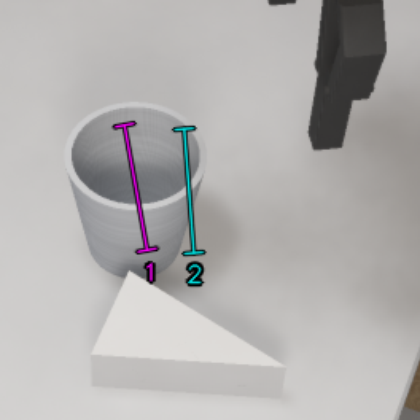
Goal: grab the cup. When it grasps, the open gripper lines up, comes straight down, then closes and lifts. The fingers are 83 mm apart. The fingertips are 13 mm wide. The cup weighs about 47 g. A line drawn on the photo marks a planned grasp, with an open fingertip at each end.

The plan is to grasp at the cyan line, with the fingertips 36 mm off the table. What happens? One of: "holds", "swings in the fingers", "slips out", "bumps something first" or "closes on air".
slips out
